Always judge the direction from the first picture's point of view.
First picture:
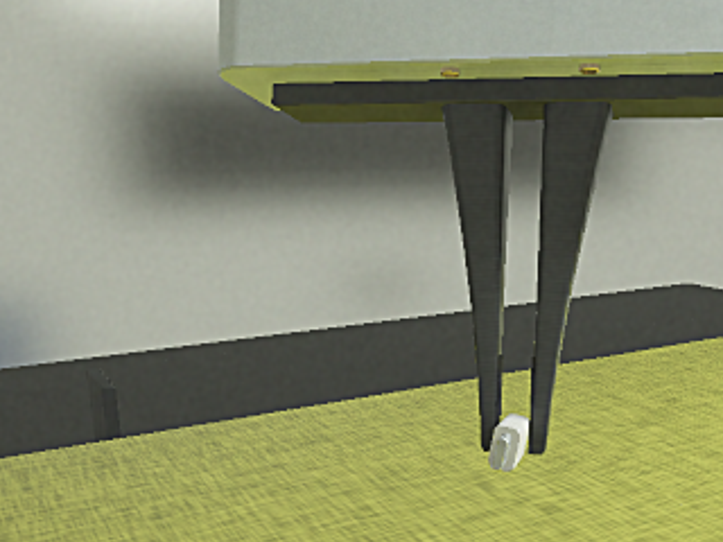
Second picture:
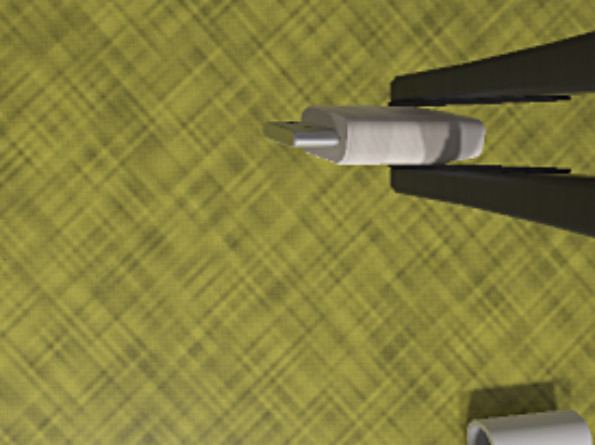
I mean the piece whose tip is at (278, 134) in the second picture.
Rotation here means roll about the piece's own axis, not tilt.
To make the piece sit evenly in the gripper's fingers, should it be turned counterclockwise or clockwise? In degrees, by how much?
Counterclockwise, 11°
